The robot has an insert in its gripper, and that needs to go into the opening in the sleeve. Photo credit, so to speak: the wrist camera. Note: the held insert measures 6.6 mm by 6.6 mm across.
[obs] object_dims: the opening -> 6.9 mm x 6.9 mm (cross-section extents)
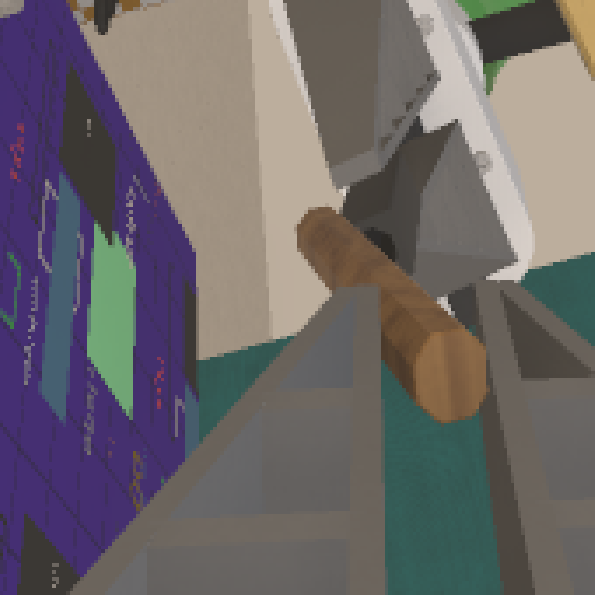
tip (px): [321, 233]
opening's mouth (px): [372, 254]
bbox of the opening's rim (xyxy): [348, 228, 396, 280]
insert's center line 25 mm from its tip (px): [358, 273]
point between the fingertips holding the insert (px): [427, 329]
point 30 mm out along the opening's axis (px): [355, 333]
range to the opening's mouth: 19.1 cm
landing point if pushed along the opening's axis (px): [335, 195]
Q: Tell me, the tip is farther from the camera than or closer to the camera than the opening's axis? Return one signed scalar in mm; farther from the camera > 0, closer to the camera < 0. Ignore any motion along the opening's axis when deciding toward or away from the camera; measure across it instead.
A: -6
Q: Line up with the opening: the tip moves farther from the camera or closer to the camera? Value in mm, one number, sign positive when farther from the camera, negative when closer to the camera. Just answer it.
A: 6
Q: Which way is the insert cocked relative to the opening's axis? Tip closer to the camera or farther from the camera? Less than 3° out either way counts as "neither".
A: farther
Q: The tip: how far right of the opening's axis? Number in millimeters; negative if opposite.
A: -8
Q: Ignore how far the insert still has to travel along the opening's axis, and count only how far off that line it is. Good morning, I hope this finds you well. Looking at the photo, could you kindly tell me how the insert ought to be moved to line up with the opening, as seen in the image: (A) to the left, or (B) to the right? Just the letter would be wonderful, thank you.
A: B
